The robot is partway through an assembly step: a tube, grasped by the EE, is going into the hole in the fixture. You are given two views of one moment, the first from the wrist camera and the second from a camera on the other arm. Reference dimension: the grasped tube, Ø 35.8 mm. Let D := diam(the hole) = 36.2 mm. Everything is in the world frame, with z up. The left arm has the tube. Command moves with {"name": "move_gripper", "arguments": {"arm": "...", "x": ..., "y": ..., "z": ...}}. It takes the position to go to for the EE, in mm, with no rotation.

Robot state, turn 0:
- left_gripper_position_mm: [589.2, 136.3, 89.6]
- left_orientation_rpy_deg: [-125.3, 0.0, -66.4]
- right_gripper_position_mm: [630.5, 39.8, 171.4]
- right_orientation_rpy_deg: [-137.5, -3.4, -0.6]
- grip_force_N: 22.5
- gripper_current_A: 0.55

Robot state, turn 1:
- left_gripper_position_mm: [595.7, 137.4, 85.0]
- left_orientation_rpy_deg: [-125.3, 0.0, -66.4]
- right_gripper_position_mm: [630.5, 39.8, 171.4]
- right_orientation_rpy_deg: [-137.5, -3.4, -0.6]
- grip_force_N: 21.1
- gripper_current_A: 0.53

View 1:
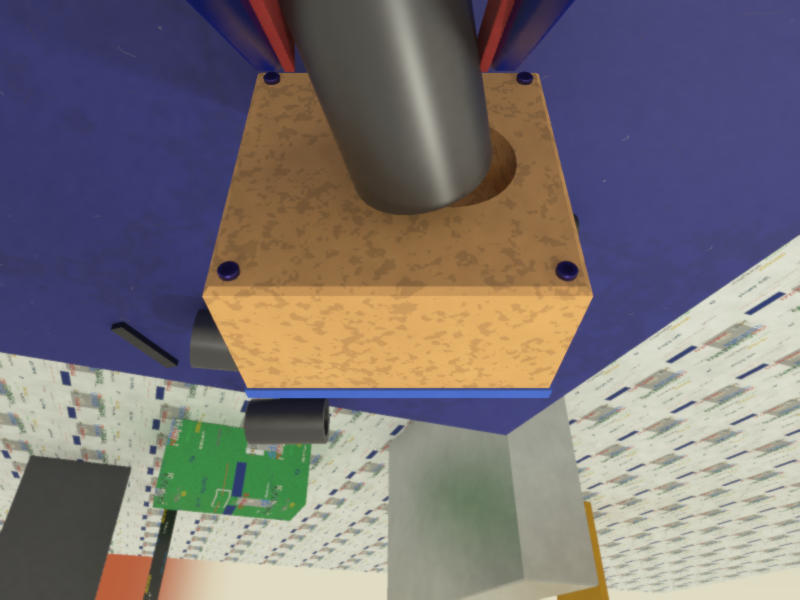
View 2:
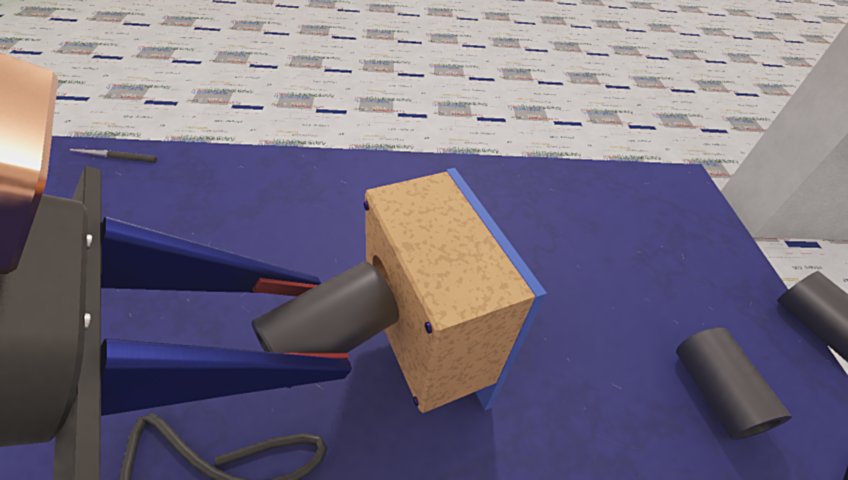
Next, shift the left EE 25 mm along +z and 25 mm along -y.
{"name": "move_gripper", "arguments": {"arm": "left", "x": 595.7, "y": 112.4, "z": 110.0}}
